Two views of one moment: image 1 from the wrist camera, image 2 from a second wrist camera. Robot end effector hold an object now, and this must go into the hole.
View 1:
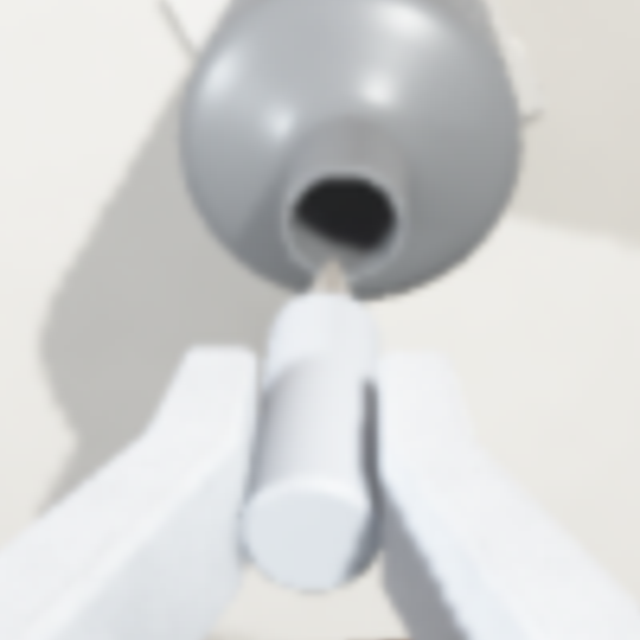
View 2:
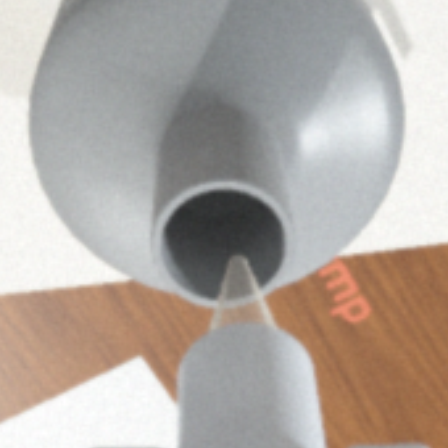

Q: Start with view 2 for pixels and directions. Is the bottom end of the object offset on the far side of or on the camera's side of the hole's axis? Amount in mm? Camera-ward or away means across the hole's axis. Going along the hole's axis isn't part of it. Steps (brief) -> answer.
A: View 2: leading end at [237, 262], hole at [223, 246]
View 1: leading end at [332, 266], hole at [344, 225]
Let g be the gap along the axis, d the offset away from view 2's camera, and s the offset to the right in view 2
s ≈ 2.0 mm
In view 2 it looks 2.5 mm out along the axis: 0.46 g + 0.89 d - 0.01 s = 2.5
In view 1 it looks 7.1 mm out along the axis: 0.36 g - 0.92 d + 0.14 s = 7.1
Solving: g = 11.3 mm, d = -3.0 mm
So: Camera's side, 3.0 mm
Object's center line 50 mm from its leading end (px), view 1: [321, 402]
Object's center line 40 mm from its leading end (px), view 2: [248, 427]
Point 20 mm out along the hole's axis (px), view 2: [227, 312]
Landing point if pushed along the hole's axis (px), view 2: [235, 227]
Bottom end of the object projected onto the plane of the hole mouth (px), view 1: [334, 242]
